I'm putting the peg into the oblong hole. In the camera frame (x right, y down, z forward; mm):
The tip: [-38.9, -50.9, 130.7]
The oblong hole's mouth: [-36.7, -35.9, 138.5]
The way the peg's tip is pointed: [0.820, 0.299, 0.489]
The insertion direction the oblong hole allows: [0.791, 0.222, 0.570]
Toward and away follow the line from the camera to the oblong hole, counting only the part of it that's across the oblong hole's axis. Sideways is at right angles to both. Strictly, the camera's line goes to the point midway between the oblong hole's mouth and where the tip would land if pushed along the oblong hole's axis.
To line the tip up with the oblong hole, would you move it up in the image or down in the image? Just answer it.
Down
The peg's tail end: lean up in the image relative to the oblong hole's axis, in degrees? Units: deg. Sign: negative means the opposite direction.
3
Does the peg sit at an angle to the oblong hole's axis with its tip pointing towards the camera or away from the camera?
Towards
